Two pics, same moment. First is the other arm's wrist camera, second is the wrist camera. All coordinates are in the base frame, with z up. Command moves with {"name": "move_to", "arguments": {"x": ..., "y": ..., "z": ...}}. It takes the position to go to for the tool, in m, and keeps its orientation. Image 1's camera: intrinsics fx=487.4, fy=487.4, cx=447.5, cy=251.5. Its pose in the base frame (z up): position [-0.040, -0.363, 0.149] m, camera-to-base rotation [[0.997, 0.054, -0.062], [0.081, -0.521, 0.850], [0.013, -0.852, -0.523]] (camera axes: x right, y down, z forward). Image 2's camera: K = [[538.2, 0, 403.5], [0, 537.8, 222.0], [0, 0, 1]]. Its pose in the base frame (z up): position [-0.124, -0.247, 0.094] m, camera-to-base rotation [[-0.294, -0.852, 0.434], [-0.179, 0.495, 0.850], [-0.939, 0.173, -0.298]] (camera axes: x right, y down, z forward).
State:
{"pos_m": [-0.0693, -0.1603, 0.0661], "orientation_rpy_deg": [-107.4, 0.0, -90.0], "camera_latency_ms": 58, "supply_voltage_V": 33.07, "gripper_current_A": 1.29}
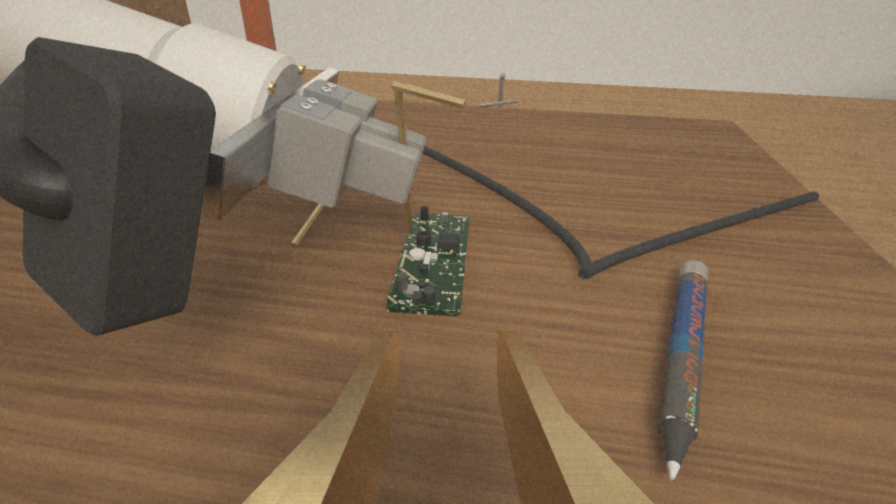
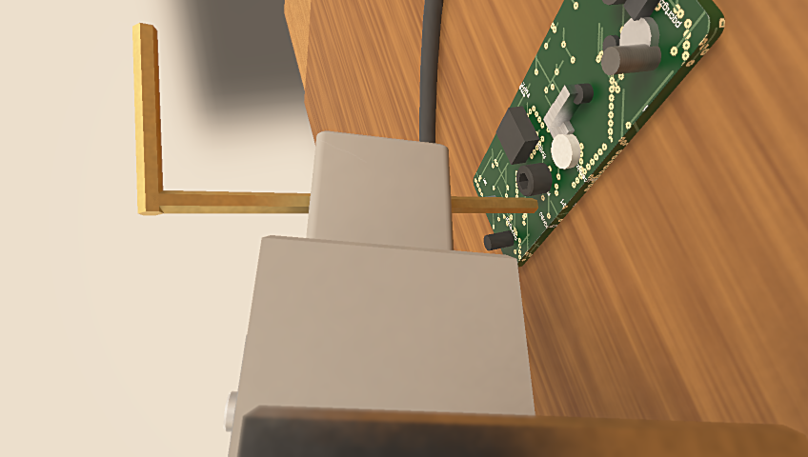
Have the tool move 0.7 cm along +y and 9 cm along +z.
{"name": "move_to", "arguments": {"x": -0.0693, "y": -0.1533, "z": 0.1561}}
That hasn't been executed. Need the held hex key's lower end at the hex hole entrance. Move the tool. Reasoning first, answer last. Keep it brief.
Now at [-0.0693, -0.1603, 0.0661]
Move by [0.0070, 0.0004, -0.0006]
x: -0.0693 + 0.0070 = -0.0623
y: -0.1603 + 0.0004 = -0.1599
z: 0.0661 - 0.0006 = 0.0655
Final answer: {"name": "move_to", "arguments": {"x": -0.0623, "y": -0.1599, "z": 0.0655}}
